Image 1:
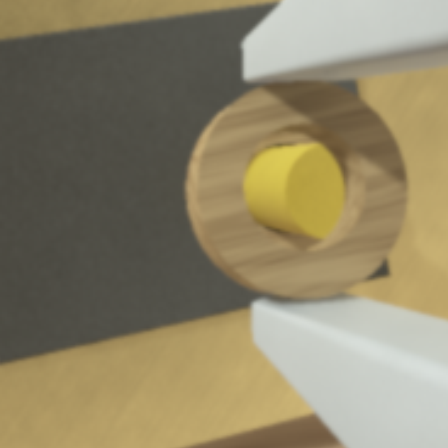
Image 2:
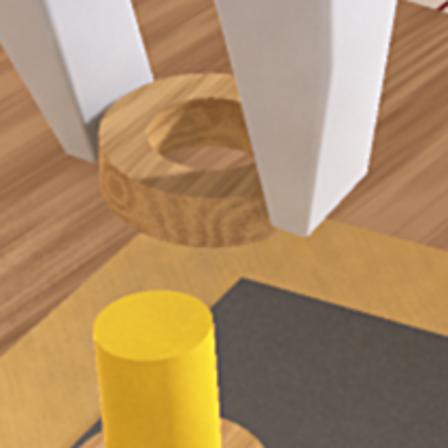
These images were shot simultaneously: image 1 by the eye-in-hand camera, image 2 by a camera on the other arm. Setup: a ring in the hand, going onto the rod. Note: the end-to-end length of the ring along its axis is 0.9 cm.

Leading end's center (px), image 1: [288, 191]
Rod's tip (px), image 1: [331, 191]
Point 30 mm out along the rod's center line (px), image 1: [399, 195]
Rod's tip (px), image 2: [153, 324]
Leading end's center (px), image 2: [211, 182]
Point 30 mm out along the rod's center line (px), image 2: [138, 156]
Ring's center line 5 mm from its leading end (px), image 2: [211, 155]
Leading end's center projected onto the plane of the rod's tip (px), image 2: [217, 282]
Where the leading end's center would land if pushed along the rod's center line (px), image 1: [257, 189]
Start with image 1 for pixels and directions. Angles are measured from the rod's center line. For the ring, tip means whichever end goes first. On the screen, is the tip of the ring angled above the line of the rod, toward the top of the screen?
No
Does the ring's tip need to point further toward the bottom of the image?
No
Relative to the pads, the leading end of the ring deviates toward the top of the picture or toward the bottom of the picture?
Down
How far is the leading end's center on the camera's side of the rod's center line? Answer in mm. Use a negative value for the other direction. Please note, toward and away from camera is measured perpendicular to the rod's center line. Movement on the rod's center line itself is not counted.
14.1
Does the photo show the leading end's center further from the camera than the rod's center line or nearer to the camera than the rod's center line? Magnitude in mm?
14.1 mm nearer
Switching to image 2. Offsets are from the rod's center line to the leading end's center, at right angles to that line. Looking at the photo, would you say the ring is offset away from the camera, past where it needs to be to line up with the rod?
Yes
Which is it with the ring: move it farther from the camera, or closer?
Move it closer to the camera, 9.7 mm.
